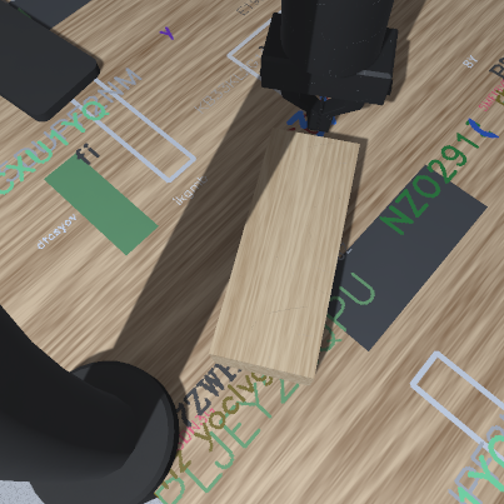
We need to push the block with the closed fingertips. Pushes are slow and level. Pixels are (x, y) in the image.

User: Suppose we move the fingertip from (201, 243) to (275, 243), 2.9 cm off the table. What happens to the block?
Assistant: It slides along with almost no turn.
